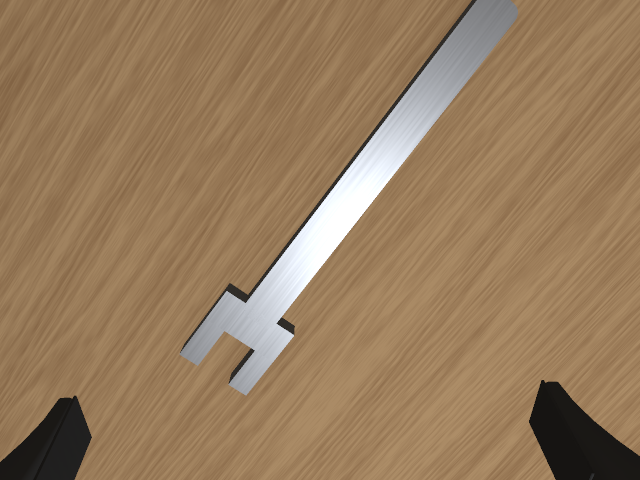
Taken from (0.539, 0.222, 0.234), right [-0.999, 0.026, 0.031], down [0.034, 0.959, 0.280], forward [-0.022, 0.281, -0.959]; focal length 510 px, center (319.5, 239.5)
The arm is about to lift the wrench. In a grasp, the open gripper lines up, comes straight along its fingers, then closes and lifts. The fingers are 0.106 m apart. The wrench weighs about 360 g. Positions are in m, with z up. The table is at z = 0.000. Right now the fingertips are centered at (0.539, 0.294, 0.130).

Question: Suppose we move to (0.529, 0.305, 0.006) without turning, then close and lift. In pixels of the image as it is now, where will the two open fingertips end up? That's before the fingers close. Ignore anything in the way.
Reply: (217, 275) and (439, 268)

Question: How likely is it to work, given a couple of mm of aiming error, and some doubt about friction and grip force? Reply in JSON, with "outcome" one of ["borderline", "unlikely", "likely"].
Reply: {"outcome": "borderline"}
